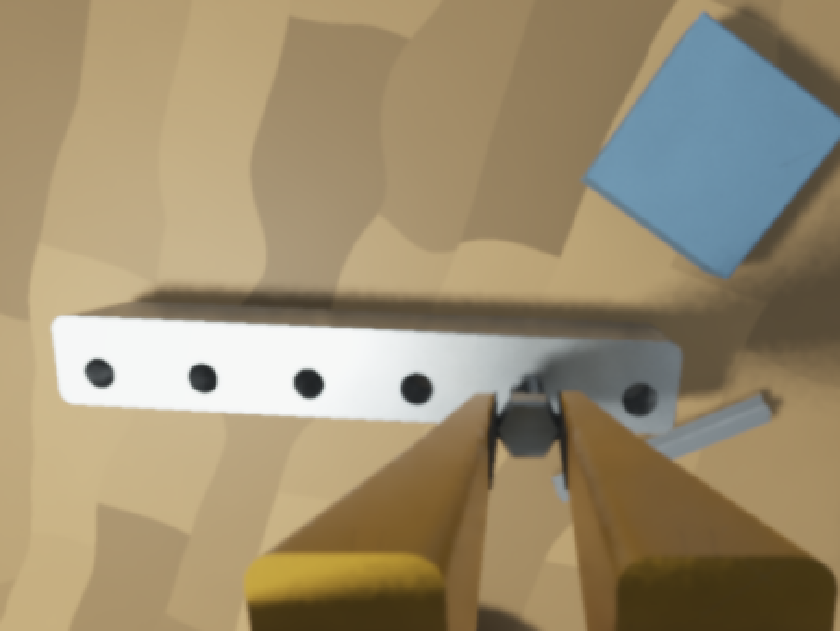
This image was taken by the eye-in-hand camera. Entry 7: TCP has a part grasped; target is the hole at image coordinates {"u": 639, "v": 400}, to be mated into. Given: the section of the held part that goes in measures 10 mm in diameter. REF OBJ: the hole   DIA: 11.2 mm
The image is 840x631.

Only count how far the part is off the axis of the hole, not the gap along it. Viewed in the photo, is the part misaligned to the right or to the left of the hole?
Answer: Left
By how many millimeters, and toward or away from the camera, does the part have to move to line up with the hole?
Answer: 15.0 mm away from the camera.
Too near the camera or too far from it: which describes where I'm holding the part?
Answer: Too near the camera.
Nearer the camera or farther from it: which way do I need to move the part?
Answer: Farther from it.
